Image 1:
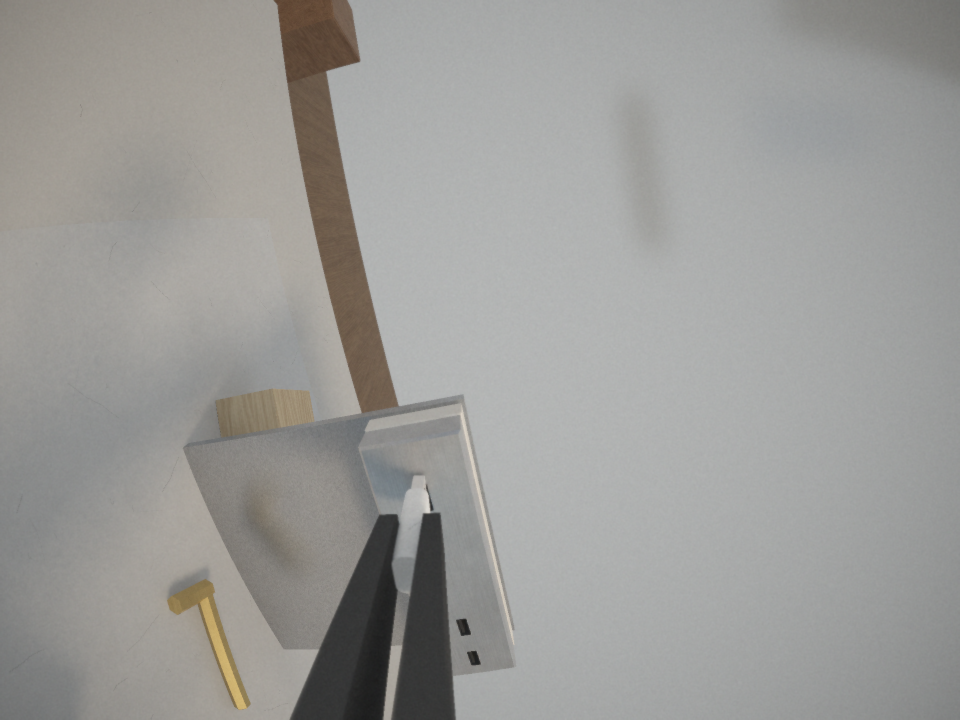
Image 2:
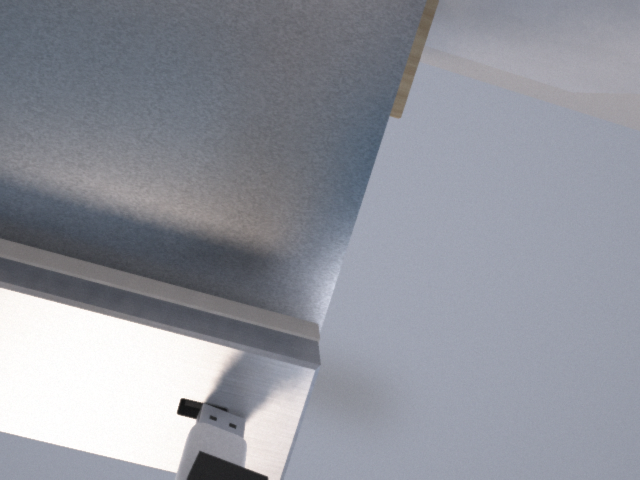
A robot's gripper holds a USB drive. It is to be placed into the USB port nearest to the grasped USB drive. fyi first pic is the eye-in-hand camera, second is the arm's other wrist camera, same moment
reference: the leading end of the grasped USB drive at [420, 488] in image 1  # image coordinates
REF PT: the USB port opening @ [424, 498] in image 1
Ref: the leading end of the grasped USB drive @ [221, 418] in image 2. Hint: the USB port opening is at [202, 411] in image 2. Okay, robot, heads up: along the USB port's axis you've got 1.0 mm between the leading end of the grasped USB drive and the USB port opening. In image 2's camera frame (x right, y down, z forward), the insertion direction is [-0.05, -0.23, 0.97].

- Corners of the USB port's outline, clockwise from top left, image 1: [414, 486], [426, 484], [434, 510], [421, 512]
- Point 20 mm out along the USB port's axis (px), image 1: [420, 526]
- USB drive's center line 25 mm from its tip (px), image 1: [415, 523]
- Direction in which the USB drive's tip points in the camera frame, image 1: [-0.04, -0.23, 0.97]
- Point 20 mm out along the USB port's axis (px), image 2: [191, 454]
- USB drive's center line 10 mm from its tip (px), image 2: [217, 438]
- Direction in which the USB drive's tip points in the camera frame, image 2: [-0.05, -0.23, 0.97]
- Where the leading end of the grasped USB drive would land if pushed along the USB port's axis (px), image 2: [222, 416]
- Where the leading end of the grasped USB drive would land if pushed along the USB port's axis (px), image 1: [420, 487]
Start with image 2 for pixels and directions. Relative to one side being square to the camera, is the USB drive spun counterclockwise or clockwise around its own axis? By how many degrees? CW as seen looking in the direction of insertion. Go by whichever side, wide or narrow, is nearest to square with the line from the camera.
12.8° clockwise
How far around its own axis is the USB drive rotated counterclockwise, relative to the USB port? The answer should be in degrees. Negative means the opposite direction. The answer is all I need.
-7.9
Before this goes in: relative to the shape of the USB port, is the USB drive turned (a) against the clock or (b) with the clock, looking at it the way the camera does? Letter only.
b
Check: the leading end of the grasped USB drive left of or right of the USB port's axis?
Right
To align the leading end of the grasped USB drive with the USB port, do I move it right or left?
Left
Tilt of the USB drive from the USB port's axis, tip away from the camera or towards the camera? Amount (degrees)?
0.1° away
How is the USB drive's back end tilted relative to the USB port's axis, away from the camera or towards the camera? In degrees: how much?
0.1° towards
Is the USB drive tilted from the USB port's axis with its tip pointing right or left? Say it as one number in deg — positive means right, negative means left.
0.0
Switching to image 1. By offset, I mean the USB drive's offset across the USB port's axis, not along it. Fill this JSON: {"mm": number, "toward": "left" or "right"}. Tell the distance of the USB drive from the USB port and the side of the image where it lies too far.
{"mm": 2.0, "toward": "left"}
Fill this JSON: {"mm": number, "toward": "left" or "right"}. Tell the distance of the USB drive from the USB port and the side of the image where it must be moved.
{"mm": 2.0, "toward": "right"}
